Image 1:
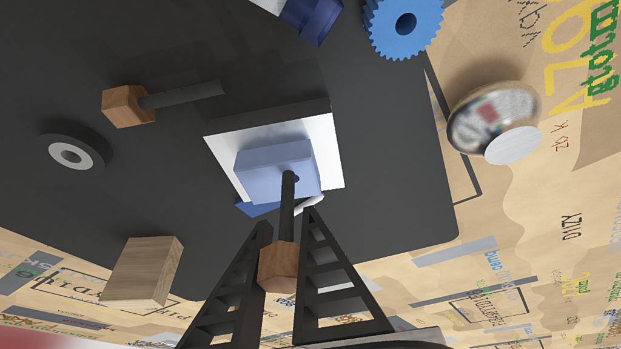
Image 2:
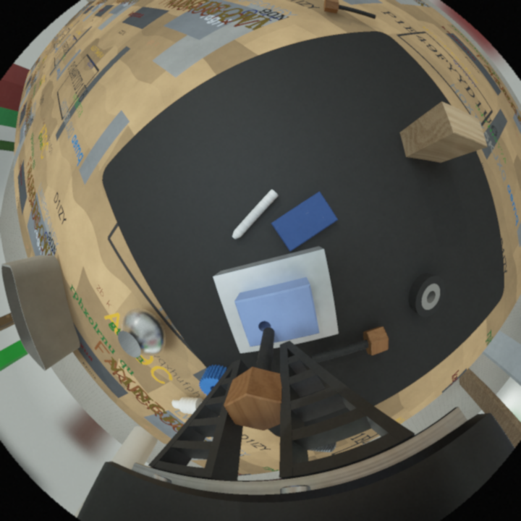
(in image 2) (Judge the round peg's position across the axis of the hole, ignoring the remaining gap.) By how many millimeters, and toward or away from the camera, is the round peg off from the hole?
3 mm away from the camera.
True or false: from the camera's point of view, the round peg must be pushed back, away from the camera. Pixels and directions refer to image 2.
False
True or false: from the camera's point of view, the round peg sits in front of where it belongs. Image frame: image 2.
False
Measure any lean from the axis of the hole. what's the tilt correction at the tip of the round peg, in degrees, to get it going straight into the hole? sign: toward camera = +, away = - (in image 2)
+2°
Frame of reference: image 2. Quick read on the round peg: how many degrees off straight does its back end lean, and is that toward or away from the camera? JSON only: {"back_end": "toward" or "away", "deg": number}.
{"back_end": "toward", "deg": 2}
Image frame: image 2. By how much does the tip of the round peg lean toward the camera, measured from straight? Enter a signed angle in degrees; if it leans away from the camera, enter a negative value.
-2°
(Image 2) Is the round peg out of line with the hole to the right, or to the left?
right
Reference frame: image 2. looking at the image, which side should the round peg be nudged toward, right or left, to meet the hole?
left
